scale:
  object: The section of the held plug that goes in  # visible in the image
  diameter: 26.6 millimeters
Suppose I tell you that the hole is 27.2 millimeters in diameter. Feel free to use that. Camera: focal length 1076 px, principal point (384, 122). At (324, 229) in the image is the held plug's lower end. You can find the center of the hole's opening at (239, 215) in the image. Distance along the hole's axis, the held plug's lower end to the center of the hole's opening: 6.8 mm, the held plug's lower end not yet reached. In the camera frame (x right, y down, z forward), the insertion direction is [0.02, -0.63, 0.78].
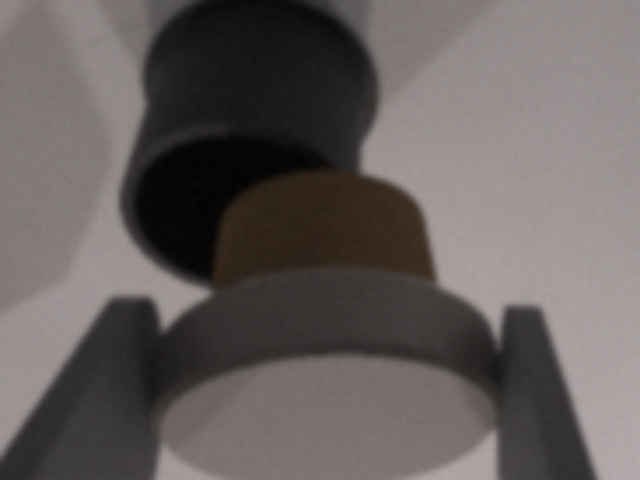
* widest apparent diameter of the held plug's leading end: 203 px
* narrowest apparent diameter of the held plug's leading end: 110 px
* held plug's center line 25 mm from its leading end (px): (329, 430)
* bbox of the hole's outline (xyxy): [132, 134, 344, 287]
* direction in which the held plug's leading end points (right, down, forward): [-0.06, -0.79, 0.62]
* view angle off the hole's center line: 45°
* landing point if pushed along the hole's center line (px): (327, 191)
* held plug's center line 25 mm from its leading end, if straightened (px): (307, 403)

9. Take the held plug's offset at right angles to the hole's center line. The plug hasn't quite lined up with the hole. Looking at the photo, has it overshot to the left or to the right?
It has overshot to the right.

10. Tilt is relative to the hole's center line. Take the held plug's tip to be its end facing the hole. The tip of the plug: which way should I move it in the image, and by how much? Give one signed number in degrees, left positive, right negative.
-7°

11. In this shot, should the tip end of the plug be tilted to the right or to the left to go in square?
It should be tilted to the right.

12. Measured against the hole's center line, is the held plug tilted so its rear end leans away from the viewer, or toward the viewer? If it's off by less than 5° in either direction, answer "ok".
away

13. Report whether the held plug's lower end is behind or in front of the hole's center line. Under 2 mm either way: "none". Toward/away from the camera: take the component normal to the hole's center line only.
in front

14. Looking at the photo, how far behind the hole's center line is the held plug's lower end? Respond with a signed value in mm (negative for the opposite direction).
-6
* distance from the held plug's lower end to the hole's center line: 12 mm
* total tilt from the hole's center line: 14°
